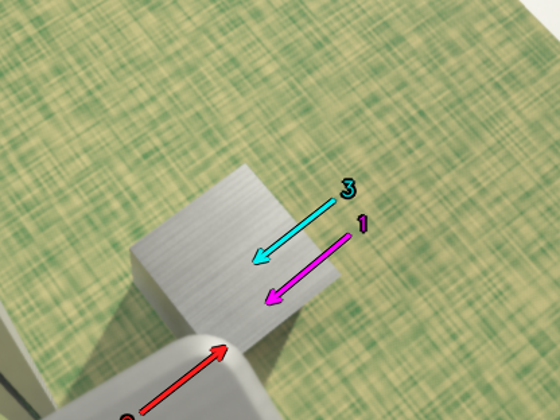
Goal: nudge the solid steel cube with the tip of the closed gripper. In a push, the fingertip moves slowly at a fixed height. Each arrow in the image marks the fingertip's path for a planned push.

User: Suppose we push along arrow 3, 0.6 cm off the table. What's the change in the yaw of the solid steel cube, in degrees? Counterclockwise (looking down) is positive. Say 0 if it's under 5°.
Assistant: 0

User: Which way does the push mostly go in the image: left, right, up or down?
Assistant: left
